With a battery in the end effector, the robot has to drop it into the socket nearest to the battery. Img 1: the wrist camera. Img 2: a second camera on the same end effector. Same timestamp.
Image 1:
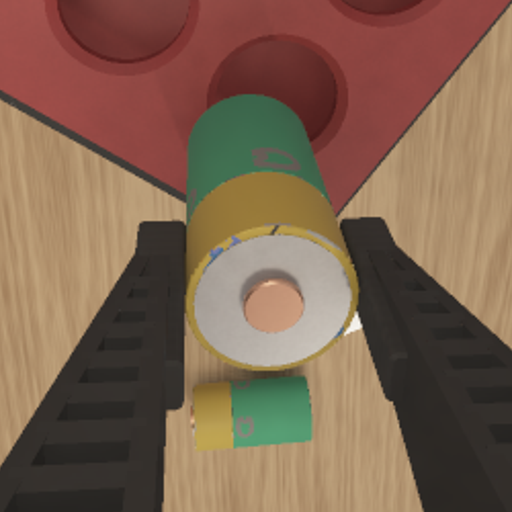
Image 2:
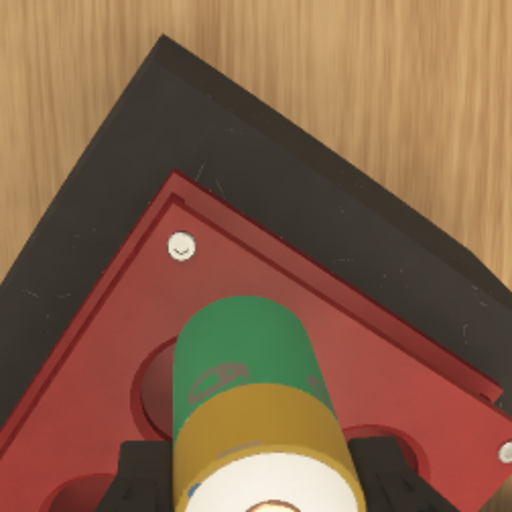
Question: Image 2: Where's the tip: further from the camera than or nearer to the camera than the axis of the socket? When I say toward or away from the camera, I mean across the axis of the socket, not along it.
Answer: Nearer
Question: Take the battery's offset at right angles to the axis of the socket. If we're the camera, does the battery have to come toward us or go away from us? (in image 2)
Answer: away from us
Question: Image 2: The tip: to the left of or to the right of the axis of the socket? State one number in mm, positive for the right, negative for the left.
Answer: 7.5
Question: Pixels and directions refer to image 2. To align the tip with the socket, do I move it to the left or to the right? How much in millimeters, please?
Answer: Left, 7.5 mm
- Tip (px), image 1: (248, 149)
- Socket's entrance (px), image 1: (277, 102)
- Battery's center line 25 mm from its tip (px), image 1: (258, 212)
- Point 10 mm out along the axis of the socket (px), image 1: (283, 121)
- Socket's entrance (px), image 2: (208, 401)
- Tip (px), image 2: (242, 359)
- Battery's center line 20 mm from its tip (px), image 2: (252, 413)
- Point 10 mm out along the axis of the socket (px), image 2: (210, 428)
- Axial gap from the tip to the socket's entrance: 2.0 mm
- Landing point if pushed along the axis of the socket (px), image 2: (242, 354)
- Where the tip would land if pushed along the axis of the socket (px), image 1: (247, 145)
